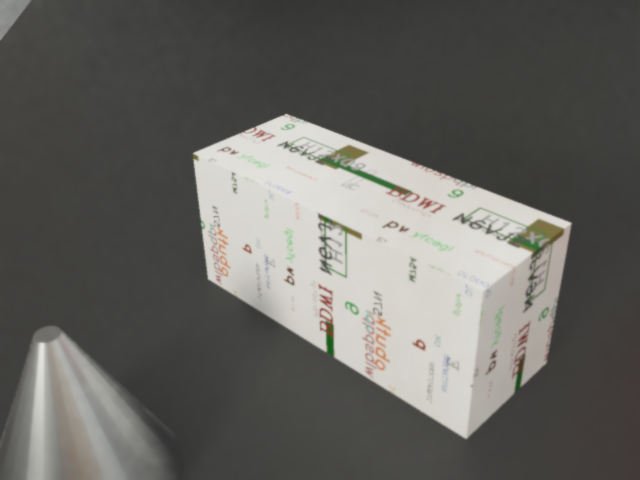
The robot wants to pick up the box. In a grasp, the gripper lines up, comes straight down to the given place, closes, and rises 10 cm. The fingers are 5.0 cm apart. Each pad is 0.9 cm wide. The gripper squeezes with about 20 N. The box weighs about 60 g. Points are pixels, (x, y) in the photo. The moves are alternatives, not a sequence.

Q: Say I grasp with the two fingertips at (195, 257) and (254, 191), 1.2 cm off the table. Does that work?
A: No.

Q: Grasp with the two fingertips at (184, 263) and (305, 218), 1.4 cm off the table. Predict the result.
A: A finger hits the box on the way in.

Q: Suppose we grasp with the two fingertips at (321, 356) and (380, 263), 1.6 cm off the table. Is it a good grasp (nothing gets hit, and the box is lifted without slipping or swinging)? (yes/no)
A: no

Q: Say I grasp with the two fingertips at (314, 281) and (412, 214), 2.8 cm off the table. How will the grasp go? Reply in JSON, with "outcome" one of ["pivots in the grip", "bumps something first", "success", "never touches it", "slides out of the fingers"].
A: {"outcome": "success"}

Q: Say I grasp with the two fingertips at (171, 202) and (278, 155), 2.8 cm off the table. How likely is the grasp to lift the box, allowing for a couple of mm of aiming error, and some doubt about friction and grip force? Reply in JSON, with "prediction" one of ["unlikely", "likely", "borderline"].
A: {"prediction": "unlikely"}
